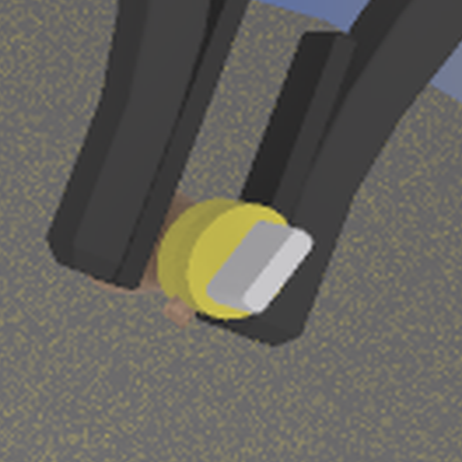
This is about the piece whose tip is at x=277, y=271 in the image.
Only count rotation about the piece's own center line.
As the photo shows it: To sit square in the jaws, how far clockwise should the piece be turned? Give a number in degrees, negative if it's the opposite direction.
-17.5

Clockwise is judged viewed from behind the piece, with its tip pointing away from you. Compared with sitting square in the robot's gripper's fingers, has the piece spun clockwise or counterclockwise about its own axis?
counterclockwise

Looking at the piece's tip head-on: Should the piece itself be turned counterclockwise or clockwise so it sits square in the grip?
counterclockwise
